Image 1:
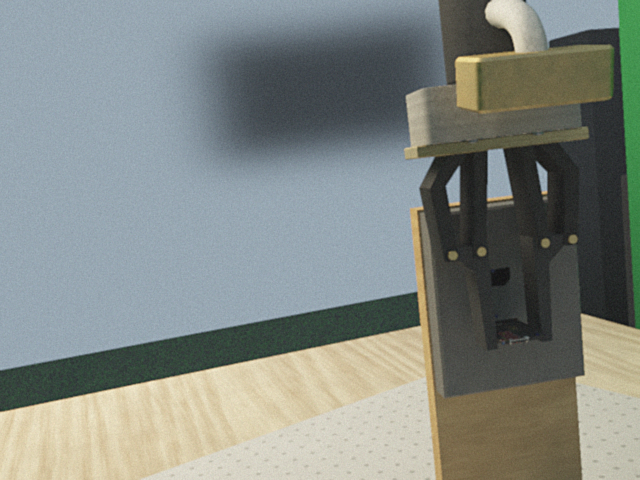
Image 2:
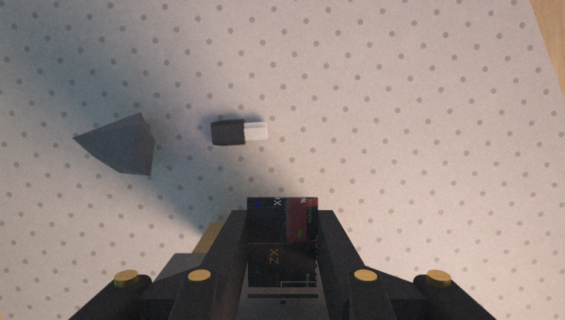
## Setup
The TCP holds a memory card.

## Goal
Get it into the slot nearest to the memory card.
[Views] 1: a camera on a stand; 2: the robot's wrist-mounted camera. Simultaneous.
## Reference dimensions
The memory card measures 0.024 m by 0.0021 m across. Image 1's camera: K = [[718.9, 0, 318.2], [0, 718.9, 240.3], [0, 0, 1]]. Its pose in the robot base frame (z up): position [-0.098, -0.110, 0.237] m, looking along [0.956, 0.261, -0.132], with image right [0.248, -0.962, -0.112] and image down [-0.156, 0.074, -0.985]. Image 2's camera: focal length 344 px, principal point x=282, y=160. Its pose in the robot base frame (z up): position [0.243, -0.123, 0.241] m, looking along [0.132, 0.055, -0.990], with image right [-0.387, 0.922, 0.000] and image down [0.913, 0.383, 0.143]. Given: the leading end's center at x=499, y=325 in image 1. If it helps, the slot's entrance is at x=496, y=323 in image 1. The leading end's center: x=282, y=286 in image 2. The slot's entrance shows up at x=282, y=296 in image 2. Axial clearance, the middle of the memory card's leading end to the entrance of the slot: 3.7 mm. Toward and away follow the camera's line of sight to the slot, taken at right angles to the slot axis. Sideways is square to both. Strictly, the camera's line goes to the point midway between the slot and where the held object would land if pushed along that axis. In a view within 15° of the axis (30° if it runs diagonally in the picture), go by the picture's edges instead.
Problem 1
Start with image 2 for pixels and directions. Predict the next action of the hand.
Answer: It's lined up and straight, so push it straight in.
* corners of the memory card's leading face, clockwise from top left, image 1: x=478, y=326, x=520, y=320, x=520, y=324, x=479, y=330
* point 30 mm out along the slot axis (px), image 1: x=519, y=336
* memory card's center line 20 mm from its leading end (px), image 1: x=514, y=334
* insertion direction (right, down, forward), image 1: [-0.14, -0.12, 0.98]
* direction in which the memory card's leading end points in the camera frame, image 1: [-0.14, -0.11, 0.98]
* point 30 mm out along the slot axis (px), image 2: x=282, y=213
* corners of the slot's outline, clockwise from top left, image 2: x=248, y=293, x=317, y=293, x=318, y=298, x=247, y=298
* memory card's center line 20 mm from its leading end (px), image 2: x=282, y=231
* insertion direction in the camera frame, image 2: [0.00, 0.99, 0.14]
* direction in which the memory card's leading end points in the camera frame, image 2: [0.00, 0.99, 0.14]
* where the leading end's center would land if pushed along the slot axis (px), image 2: x=282, y=295
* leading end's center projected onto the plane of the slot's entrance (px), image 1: x=497, y=323
